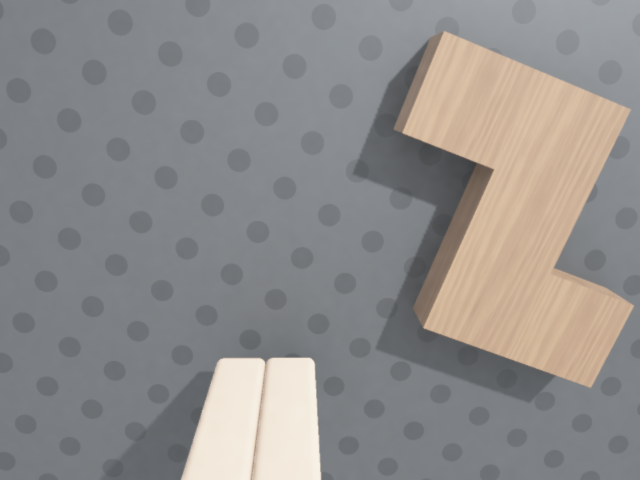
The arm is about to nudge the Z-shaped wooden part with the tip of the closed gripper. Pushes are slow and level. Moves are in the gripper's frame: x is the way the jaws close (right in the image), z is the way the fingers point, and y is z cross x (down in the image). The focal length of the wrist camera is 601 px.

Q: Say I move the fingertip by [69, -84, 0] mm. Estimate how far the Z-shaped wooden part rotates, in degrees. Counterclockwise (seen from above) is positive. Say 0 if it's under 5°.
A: -32

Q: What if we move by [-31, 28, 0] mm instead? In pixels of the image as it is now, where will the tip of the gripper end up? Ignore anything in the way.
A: [166, 467]

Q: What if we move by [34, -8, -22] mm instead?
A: [395, 392]
